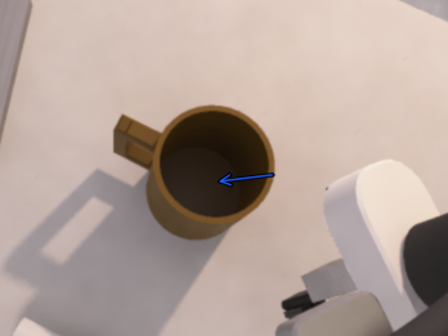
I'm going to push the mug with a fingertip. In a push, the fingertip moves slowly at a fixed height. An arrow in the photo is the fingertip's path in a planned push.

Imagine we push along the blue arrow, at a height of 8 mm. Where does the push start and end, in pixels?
From (272, 174) to (220, 181)

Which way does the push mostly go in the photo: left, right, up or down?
left

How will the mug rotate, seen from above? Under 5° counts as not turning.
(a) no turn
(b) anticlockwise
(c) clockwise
a
